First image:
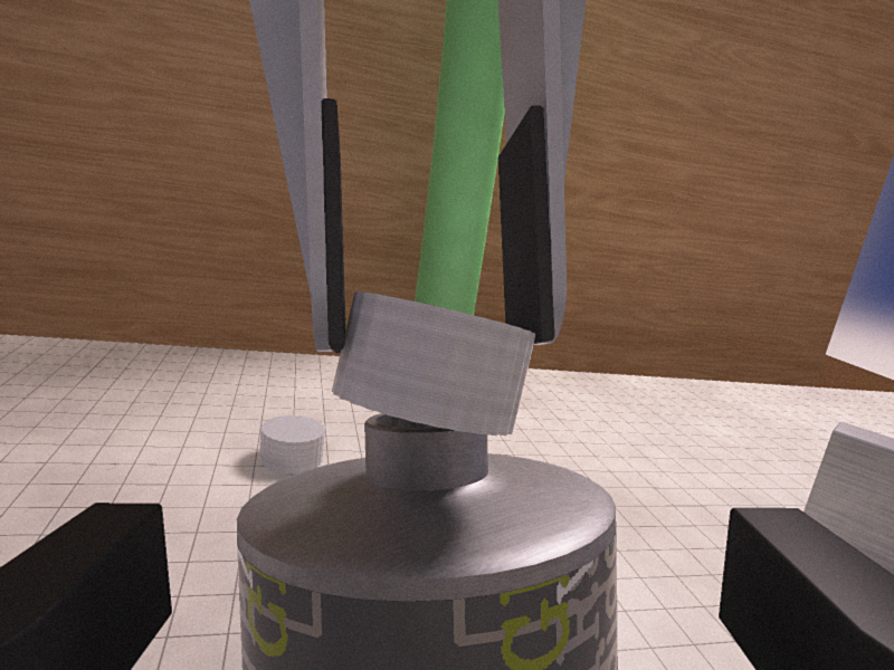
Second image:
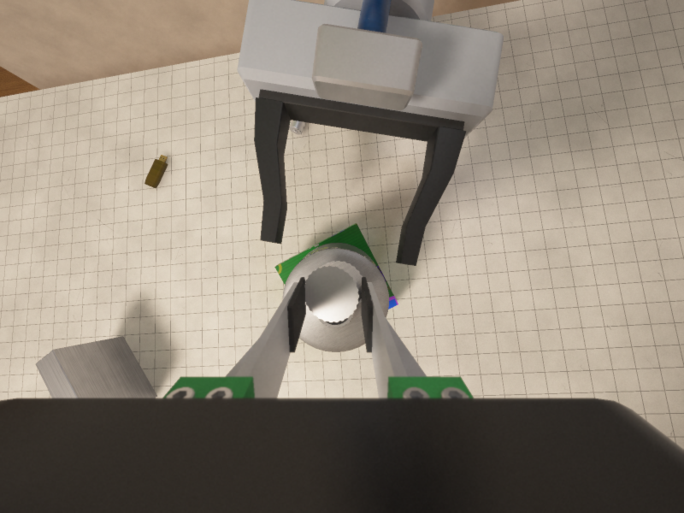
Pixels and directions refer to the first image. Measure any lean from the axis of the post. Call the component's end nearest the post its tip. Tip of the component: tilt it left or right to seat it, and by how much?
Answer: Right by 14.6°

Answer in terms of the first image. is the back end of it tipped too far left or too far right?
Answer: right

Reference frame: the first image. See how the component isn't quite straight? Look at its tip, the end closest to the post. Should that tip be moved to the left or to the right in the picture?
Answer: Right

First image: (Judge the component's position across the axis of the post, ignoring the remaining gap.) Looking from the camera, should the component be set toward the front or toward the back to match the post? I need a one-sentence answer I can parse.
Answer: It should be set toward the back.

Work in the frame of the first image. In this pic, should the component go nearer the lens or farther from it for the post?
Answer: Farther

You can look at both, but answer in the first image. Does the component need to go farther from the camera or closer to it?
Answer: Farther from the camera, by 15.5 mm.

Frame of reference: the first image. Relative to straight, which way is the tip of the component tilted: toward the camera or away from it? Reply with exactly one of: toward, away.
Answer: toward

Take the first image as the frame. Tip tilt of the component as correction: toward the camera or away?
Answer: As correction, the tip should be tilted 2.3° away from the camera.

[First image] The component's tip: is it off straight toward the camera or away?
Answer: Toward, by 2.3°.
